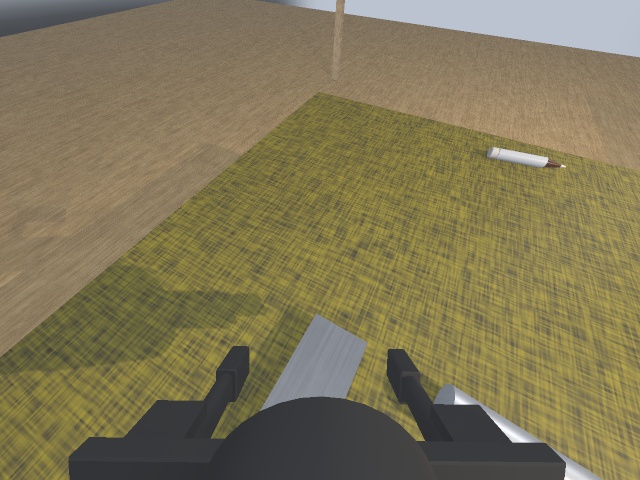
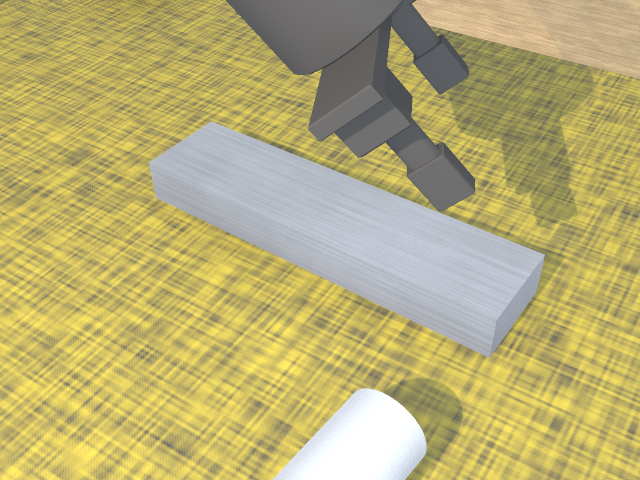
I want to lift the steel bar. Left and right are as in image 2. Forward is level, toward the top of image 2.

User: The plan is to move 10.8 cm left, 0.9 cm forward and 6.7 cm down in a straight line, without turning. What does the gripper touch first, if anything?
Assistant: The steel bar
